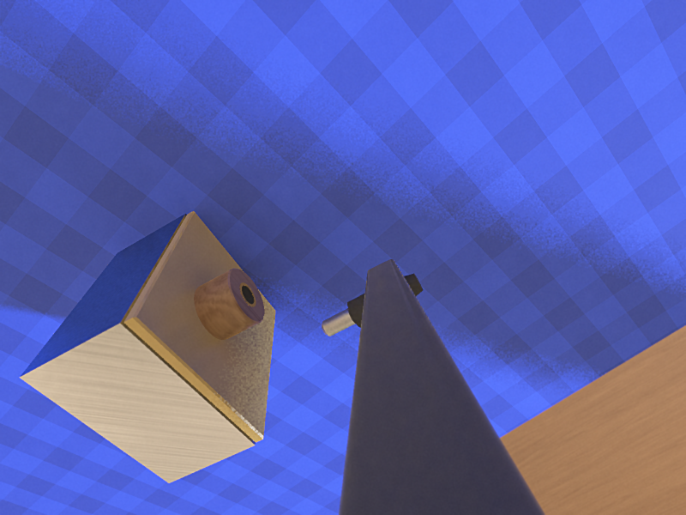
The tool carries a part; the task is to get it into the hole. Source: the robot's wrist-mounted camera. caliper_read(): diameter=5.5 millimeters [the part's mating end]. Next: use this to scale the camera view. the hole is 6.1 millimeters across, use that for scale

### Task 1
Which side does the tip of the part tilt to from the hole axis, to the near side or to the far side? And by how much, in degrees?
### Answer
1° to the far side
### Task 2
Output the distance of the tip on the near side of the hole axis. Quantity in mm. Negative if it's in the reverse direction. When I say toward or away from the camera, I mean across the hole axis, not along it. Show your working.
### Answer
Tip at (324, 329), hole at (247, 294)
Gap along the axis ≈ 11.8 mm
Pushed straight in, it lands at (293, 345)
Its miss has a component of 19.1 px to the far side
Scale that way ≈ 1.29 px/mm
Offset = 19.1 / 1.29 = 14.8 mm
=> -14.8
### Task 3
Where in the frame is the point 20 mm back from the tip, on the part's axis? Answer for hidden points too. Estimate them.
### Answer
(379, 301)
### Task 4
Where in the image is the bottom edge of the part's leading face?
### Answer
(327, 335)
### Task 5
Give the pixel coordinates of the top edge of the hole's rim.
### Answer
(243, 285)
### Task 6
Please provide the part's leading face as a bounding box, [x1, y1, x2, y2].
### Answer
[321, 324, 327, 335]
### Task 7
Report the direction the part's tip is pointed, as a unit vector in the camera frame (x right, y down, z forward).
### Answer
[-0.86, 0.47, 0.18]
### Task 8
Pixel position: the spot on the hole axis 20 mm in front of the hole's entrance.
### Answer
(306, 264)
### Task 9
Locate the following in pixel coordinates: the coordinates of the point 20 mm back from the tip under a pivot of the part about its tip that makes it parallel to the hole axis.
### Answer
(380, 303)
